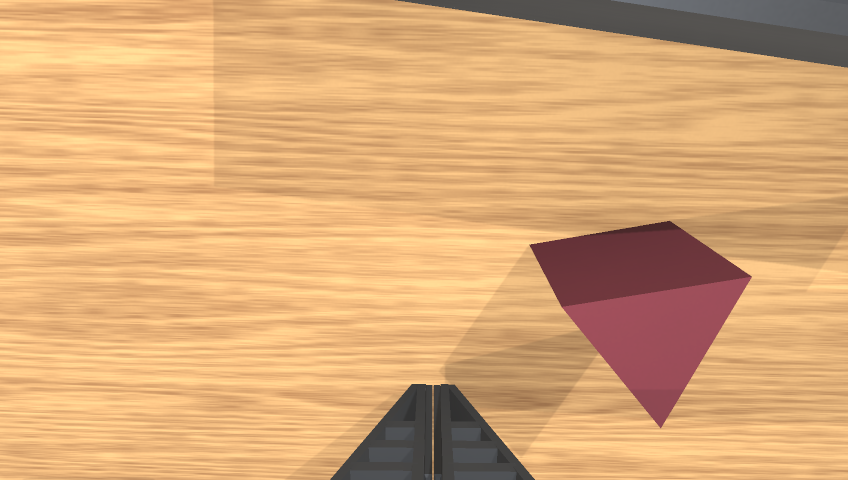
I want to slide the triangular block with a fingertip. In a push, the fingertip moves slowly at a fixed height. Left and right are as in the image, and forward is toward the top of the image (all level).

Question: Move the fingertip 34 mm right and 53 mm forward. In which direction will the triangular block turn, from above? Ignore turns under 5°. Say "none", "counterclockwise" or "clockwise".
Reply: clockwise
